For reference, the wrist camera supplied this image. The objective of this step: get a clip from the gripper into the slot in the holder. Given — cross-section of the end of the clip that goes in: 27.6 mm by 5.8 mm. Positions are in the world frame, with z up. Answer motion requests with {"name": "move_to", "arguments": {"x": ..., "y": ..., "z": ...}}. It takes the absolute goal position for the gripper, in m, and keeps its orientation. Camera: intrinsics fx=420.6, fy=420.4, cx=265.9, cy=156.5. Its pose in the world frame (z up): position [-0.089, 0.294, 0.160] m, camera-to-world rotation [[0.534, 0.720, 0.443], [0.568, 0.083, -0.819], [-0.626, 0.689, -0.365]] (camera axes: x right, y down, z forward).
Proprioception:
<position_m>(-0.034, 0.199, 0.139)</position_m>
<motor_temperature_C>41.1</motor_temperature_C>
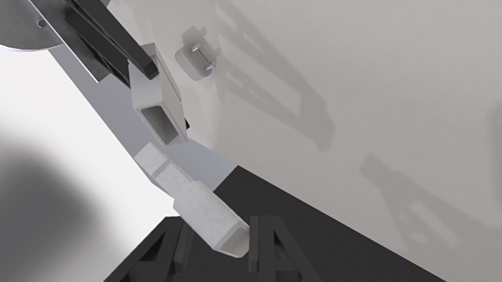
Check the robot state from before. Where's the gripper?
(-0.034, 0.199, 0.139)

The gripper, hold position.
{"name": "move_to", "arguments": {"x": -0.034, "y": 0.199, "z": 0.139}}

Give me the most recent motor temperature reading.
41.1 C

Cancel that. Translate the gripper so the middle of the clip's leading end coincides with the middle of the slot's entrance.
{"name": "move_to", "arguments": {"x": -0.032, "y": 0.167, "z": 0.123}}
